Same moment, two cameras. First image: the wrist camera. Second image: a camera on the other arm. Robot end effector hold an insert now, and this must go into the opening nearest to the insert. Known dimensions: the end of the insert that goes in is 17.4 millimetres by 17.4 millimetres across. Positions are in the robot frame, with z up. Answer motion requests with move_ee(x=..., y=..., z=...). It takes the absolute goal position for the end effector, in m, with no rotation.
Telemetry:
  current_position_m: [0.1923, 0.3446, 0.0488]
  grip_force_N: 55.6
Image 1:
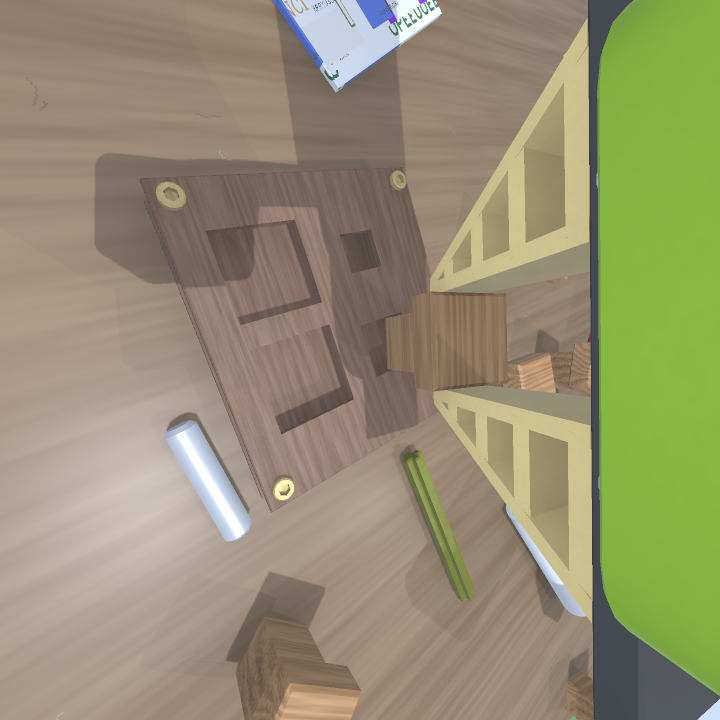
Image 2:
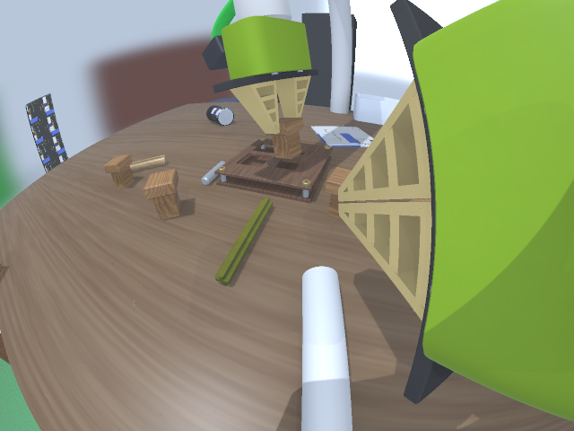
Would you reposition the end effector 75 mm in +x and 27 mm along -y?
move_ee(x=0.2673, y=0.3176, z=0.0488)
